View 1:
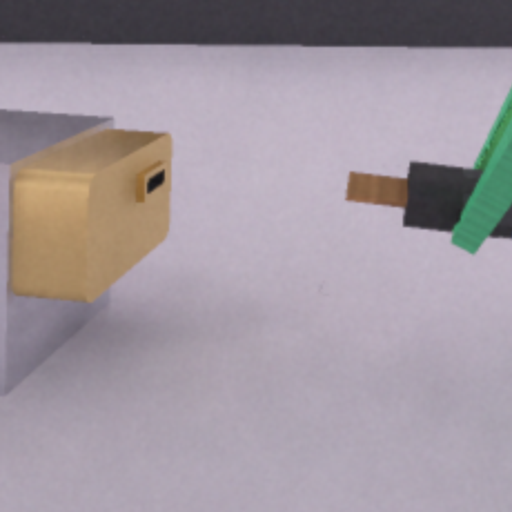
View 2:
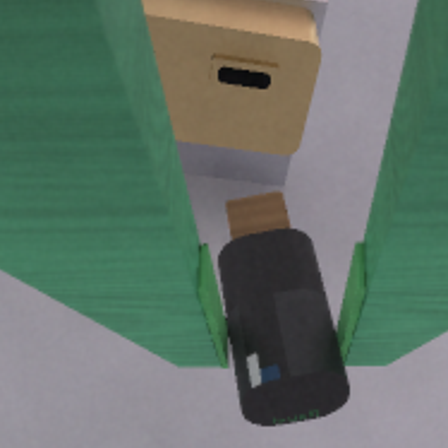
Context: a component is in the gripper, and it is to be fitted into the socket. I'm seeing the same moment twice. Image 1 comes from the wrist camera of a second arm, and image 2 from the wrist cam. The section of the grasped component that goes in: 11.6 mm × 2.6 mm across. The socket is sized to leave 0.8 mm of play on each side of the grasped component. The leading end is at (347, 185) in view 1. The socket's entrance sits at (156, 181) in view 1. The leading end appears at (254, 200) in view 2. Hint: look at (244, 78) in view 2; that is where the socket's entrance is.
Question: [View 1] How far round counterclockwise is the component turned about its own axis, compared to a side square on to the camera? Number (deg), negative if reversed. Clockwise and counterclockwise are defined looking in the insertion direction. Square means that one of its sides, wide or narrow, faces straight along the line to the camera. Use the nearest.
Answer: 32
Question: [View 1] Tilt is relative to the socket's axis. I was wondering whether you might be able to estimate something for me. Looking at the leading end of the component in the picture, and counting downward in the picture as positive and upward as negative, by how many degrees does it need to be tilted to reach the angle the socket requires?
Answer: +3°
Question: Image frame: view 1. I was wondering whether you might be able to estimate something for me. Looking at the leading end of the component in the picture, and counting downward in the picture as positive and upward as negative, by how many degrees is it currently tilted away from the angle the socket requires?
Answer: -3°
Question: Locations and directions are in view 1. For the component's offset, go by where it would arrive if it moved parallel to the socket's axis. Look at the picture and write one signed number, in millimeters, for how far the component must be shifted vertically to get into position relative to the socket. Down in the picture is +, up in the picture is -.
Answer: +2.9 mm
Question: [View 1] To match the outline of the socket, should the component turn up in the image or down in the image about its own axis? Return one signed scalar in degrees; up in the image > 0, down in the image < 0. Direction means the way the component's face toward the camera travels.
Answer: 17
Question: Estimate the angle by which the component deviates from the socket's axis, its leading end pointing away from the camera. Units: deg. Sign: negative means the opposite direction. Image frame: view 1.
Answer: -8
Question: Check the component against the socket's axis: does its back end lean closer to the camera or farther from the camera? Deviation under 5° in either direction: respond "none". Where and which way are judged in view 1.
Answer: Farther
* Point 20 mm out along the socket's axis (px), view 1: (227, 187)
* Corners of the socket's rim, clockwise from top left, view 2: (218, 65), (272, 74), (269, 90), (216, 82)
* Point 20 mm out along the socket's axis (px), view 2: (246, 122)
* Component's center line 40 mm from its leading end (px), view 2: (288, 366)
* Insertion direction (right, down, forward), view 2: [-0.04, -0.79, 0.61]
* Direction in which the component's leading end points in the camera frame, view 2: [-0.15, -0.84, 0.52]
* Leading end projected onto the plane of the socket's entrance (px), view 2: (246, 66)
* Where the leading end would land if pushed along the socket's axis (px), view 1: (156, 170)
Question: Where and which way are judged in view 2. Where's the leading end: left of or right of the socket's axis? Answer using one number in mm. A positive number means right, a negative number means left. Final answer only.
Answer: 0.7
